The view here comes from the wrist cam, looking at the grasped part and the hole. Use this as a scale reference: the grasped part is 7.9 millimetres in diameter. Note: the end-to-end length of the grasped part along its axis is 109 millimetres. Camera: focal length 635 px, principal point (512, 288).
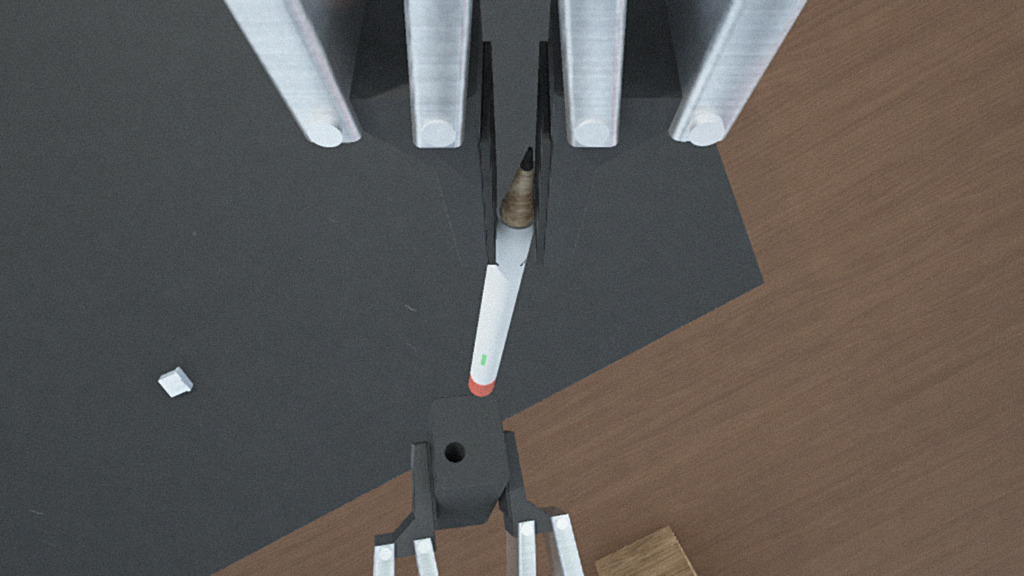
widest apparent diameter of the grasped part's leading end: 19 px
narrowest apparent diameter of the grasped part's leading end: 17 px
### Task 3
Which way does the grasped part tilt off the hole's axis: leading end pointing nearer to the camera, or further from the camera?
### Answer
further
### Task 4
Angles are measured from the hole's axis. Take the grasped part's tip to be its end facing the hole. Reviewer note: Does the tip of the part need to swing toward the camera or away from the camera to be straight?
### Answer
The tip needs to swing 4° toward the camera.
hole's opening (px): (455, 452)
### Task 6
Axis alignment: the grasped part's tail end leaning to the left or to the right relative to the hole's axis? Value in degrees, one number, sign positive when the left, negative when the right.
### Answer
1
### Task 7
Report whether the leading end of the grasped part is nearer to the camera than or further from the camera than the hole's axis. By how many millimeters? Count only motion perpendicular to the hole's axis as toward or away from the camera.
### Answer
1.7 mm further
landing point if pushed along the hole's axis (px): (463, 450)
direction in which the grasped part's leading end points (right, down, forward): [-0.12, 0.49, 0.86]
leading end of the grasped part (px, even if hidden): (481, 385)
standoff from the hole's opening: 60.9 mm
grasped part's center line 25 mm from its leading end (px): (487, 353)
